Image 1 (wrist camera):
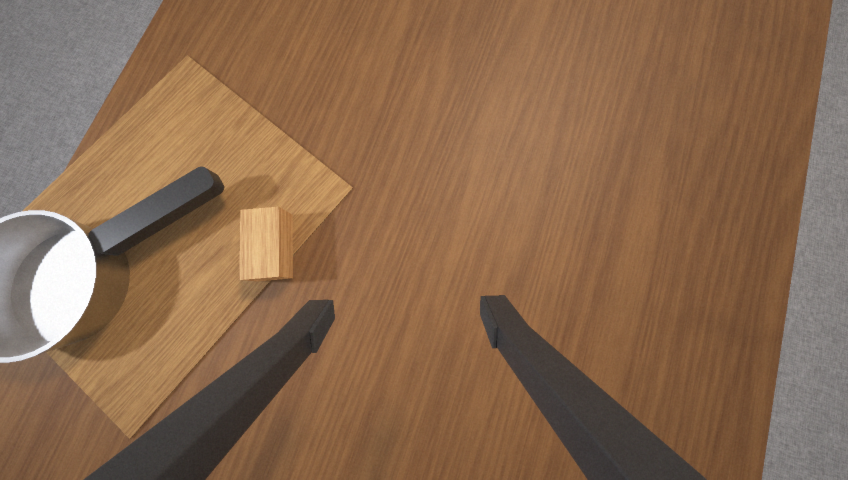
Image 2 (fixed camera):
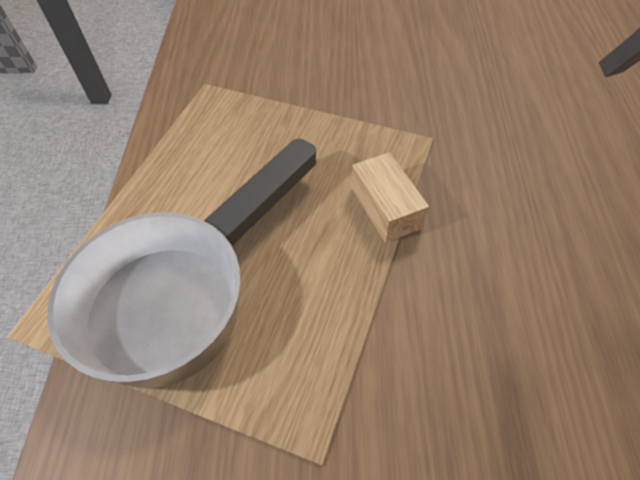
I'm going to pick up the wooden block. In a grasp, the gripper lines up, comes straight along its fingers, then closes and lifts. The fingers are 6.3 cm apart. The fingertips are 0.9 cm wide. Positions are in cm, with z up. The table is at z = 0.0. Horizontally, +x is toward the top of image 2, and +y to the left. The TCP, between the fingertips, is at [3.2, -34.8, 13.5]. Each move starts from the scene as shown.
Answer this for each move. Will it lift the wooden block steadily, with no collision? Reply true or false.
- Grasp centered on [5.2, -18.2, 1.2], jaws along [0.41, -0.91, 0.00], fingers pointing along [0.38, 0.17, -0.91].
false
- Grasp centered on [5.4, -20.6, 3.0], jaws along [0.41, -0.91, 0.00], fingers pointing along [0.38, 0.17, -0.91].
false
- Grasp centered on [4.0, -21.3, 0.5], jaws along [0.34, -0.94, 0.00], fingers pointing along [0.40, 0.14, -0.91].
true
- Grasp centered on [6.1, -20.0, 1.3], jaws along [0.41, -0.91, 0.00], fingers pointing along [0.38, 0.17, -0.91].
true
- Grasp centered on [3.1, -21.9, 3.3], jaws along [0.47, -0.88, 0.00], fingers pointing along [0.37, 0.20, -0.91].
false
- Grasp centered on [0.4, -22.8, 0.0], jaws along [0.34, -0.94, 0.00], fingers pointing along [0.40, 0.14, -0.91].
false
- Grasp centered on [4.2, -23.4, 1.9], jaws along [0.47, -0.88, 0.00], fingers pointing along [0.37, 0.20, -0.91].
false
